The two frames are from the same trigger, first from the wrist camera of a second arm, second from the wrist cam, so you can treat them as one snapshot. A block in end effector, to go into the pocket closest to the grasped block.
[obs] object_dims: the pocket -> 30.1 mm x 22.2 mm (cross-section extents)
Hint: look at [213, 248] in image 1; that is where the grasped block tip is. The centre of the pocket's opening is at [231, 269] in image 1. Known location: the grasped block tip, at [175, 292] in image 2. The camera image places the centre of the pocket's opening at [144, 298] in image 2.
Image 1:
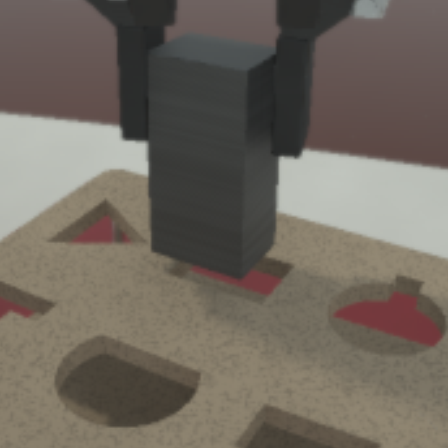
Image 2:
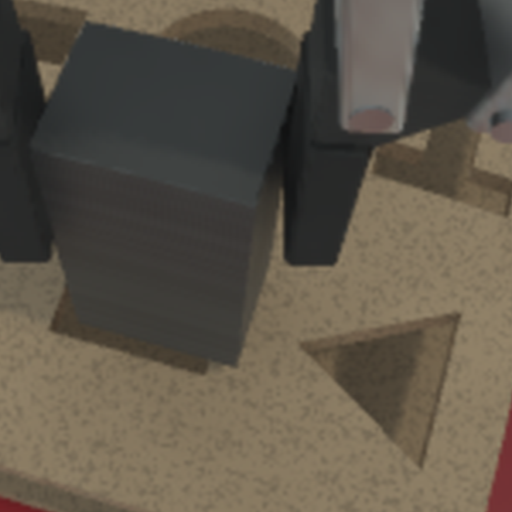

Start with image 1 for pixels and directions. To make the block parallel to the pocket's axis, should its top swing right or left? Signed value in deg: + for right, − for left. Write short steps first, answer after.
Lower end at [213, 248]
50 mm back along its center line: [215, 84]
If it were straight, that would be at [215, 84]
The difference has a component of 0.0 px right
At about 3.87 px/mm, that's 0.0 / 3.87 = 0.0 mm
Its top leans asin(0.0 / 50) = 0° that way
Final answer: 0
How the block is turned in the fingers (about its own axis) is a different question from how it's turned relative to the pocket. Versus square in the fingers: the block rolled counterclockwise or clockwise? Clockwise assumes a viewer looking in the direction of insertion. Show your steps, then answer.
Across its lower end, its midline runs from [170, 235] to [258, 262]
Square in the fingers, that would run from [165, 242] to [263, 255]
So it's rolled about 16° clockwise
Final answer: Clockwise
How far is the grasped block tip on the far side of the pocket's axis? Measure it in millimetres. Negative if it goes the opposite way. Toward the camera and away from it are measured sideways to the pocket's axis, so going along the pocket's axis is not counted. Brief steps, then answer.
Image 1: lower end at [213, 248], pocket at [231, 269]
Image 2: lower end at [175, 292], pocket at [144, 298]
Let g be the gap along the axis, d the offset away from image 1's camera, and s the offset to the right in image 1
s ≈ -5.4 mm
In image 1 it looks 5.8 mm out along the axis: 0.83 g + 0.56 d + 0.01 s = 5.8
In image 2 it looks 0.4 mm out along the axis: 0.39 g - 0.92 d - 0.06 s = 0.4
Solving: g = 5.5 mm, d = 2.3 mm
Final answer: 2.3
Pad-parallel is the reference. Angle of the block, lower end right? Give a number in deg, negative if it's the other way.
0
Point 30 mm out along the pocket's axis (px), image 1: [233, 176]
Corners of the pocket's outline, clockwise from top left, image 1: [167, 273], [205, 238], [295, 265], [261, 304]
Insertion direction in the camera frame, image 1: [-0.03, 0.86, 0.51]
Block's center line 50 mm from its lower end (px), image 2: [167, 145]
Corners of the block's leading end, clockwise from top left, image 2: [117, 222], [269, 264], [236, 369], [78, 323]
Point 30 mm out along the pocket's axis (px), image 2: [135, 224]
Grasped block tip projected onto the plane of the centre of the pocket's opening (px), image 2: [175, 304]
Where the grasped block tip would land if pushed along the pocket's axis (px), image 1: [213, 264]
